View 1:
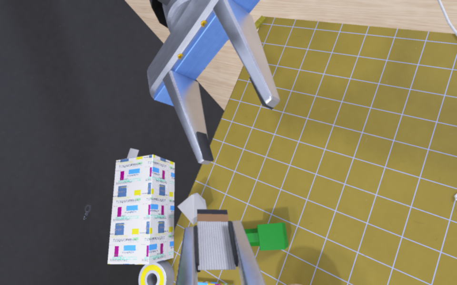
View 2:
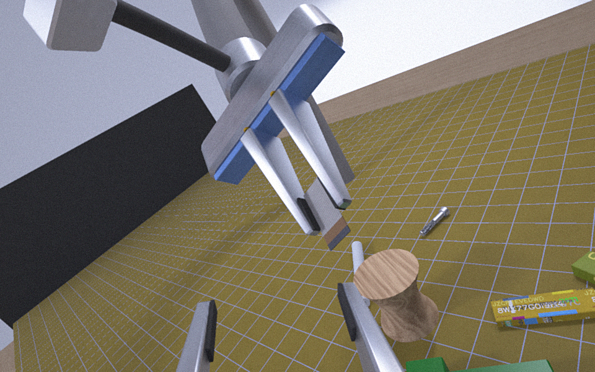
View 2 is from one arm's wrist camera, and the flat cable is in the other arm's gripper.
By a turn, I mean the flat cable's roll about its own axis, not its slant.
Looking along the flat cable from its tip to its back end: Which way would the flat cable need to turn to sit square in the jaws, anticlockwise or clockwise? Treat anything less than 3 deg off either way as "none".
clockwise
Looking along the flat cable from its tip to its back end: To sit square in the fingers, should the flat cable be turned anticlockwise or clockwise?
clockwise
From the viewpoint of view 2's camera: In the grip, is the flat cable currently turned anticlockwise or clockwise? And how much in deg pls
anticlockwise, 10.8 deg
